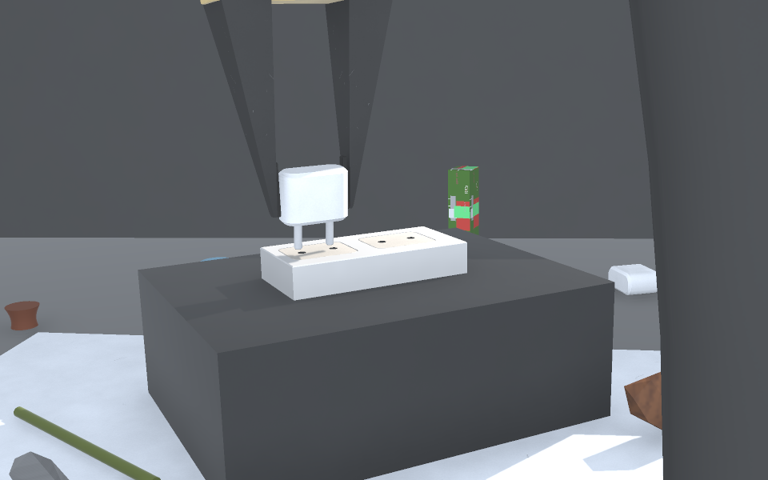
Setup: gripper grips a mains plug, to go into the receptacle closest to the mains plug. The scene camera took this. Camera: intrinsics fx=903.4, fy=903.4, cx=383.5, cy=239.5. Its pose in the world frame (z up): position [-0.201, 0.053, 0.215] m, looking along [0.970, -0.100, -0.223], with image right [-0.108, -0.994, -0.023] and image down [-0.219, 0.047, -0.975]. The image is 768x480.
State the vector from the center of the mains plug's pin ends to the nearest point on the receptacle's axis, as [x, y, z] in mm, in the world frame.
[3.4, -2.0, 0.0]
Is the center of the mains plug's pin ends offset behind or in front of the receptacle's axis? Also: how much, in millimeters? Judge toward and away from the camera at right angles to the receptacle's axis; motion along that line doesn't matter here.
Can't tell exactly from this view: somewhere between 11.0 mm in front and 0.0 mm. I'd look again from closer, or from another side.
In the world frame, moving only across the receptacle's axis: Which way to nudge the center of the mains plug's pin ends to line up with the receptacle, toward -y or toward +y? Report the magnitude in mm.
-y, 2.0 mm
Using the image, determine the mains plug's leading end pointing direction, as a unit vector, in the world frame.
[0.07, 0.03, -1.00]
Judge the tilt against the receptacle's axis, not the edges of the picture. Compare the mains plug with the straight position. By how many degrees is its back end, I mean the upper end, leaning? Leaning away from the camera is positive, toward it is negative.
-4°
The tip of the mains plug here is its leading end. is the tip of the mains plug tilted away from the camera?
yes
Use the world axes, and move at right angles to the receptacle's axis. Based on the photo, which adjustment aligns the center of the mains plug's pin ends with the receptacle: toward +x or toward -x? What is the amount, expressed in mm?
Hard to tell from this view: somewhere between 0.0 mm and 11.0 mm +x. A closer look or another angle would help.
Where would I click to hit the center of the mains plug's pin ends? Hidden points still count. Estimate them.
(314, 246)
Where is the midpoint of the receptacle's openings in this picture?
(317, 250)
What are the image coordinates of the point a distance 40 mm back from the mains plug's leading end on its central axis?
(313, 176)
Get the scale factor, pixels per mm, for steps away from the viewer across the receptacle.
0.4
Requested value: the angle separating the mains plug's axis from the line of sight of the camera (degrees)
73°
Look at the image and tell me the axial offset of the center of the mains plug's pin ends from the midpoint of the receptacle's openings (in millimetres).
3.1 mm
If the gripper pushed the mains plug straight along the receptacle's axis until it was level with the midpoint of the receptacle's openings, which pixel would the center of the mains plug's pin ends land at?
(314, 252)
